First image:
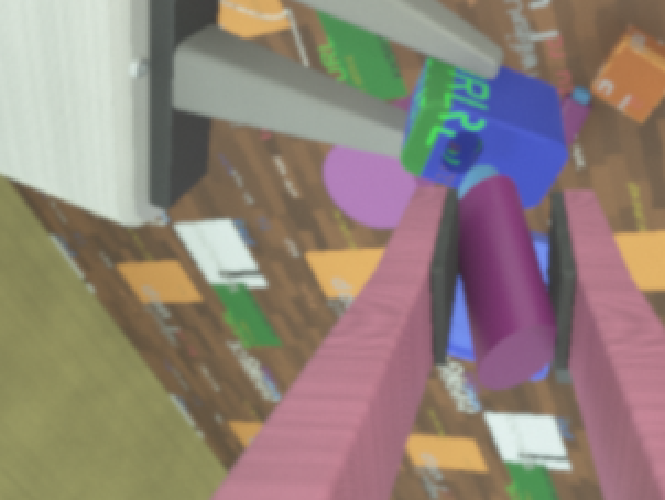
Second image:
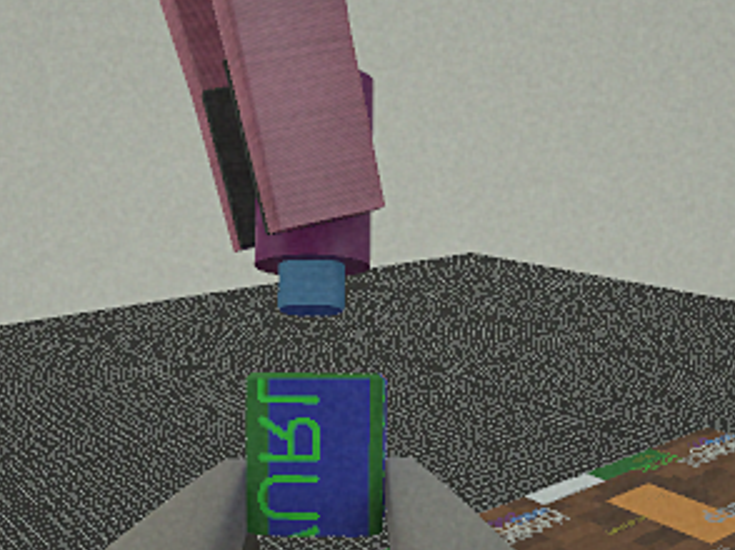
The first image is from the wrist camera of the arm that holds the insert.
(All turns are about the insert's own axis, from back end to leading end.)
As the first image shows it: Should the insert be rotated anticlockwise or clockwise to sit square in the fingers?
Anticlockwise
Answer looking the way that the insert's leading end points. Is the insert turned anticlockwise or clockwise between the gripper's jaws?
Clockwise
